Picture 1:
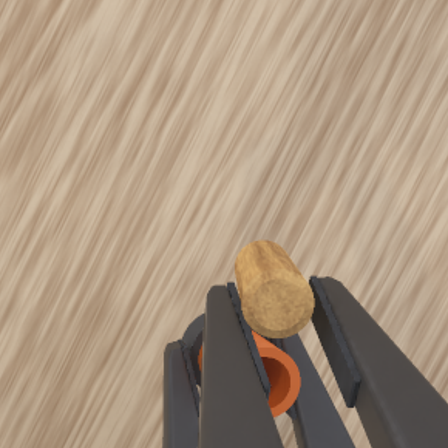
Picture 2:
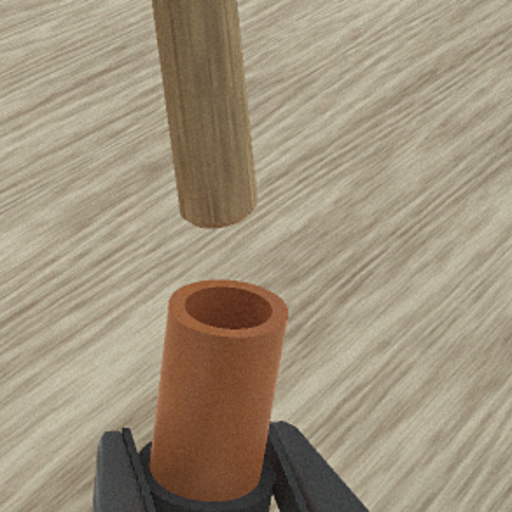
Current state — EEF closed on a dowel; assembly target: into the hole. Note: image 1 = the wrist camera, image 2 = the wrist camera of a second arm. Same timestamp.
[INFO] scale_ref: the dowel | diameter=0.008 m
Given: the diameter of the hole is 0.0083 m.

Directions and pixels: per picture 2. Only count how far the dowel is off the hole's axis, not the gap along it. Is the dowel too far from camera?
Yes
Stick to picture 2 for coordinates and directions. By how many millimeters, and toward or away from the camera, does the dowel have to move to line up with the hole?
18 mm toward the camera.
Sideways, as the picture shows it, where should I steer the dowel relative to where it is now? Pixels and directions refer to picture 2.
Further right
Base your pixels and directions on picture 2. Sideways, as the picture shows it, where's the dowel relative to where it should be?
Too far left
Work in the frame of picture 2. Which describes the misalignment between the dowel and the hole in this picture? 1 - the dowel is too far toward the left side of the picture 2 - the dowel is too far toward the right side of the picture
1
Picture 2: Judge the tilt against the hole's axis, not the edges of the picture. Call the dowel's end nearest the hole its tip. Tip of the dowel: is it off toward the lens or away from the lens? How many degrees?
Toward the lens, 2°
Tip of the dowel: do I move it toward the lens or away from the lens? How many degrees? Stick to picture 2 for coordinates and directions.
Away from the lens, 2°
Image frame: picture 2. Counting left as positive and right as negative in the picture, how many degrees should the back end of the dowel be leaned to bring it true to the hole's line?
-13°
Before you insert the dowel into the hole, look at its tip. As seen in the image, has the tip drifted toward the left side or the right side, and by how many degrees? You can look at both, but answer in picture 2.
The right side, 13 degrees
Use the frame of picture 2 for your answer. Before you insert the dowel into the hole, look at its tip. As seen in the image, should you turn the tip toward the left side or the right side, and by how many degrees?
The left side, 13 degrees
